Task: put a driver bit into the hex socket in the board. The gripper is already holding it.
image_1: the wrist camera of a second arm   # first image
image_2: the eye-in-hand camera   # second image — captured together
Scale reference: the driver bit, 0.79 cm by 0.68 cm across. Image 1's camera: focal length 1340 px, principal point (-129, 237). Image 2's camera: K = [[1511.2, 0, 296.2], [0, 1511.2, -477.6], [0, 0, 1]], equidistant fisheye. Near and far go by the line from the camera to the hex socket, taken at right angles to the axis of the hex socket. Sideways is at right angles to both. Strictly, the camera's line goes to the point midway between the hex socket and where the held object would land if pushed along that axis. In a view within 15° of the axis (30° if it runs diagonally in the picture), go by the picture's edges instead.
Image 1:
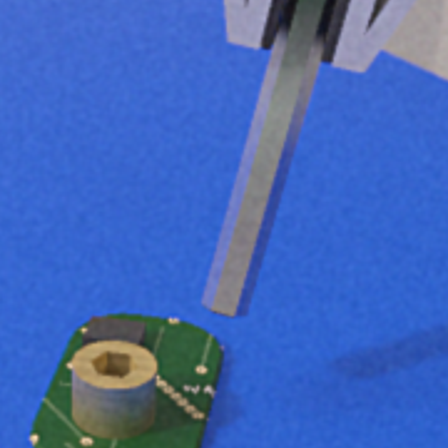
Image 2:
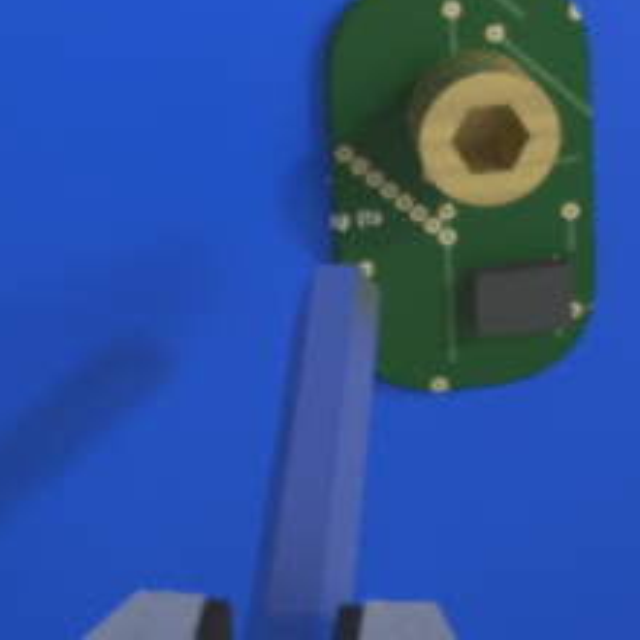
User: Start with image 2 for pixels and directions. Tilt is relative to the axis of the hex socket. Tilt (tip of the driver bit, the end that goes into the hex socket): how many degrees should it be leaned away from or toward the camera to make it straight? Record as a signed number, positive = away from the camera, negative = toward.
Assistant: 17°

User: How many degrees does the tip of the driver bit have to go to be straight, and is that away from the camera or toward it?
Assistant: 17°, away from the camera

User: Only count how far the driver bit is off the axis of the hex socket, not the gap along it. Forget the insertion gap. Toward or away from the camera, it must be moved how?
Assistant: Toward the camera

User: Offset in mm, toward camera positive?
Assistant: -7 mm

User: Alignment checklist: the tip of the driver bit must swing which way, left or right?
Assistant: left

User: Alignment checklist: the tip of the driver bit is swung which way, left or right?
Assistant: right

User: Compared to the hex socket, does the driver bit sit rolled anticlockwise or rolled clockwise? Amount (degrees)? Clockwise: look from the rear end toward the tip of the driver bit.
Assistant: 0 degrees

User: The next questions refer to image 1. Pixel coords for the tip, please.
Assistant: (223, 311)

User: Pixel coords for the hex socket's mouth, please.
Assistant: (114, 364)

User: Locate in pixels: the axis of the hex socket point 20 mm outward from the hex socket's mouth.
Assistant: (116, 263)

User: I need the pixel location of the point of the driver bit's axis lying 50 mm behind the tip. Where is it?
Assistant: (305, 24)

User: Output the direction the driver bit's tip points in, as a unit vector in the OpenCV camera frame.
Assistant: [-0.21, 0.95, 0.23]

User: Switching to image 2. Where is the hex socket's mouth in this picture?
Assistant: (490, 139)

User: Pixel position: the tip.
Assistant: (339, 286)

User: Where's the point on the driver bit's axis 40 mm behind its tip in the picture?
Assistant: (299, 609)

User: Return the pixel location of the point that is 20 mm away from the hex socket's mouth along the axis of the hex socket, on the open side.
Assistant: (529, 199)

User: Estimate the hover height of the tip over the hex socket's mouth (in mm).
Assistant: 5 mm

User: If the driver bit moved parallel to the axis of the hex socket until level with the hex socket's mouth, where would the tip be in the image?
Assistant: (335, 267)

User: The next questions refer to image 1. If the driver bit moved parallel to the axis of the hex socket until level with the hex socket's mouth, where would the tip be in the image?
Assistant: (221, 338)
